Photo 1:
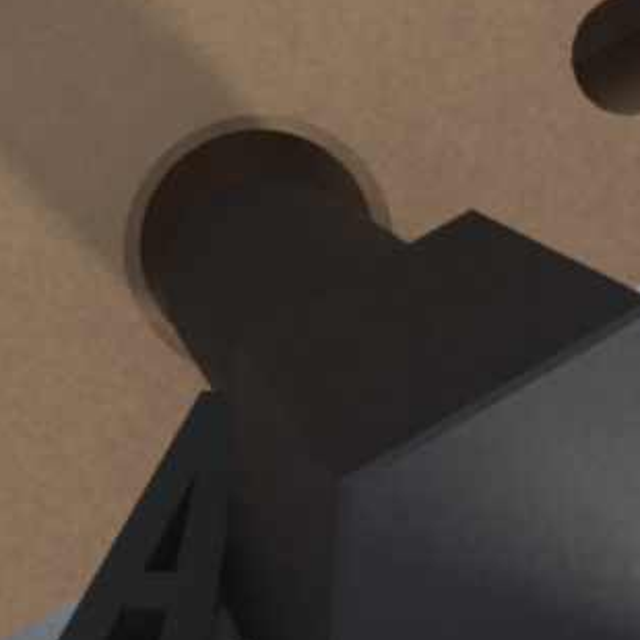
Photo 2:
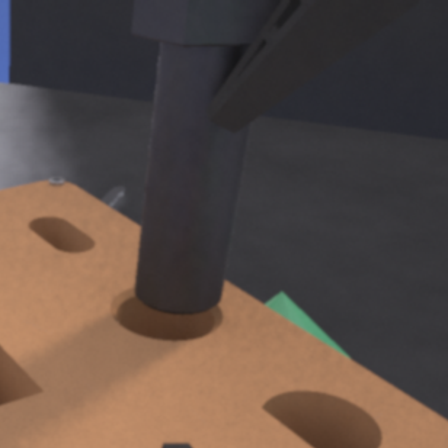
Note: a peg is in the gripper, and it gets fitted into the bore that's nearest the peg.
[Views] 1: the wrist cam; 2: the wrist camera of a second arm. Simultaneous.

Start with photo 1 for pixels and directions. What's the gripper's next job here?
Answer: Tilt the peg's rear end 4° left, pivoting on its tip. Shift the peg 3 mm up in the image. Then guide it straight in.
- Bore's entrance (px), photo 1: [261, 249]
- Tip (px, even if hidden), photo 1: [267, 277]
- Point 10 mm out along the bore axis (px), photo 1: [271, 264]
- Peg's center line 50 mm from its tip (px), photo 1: [375, 386]
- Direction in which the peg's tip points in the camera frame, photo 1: [-0.32, -0.20, 0.93]
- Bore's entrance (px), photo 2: [165, 311]
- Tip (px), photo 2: [176, 298]
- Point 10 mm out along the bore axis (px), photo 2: [170, 281]
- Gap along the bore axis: 4 mm
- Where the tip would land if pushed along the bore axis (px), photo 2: [174, 310]
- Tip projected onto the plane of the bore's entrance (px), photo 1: [263, 270]
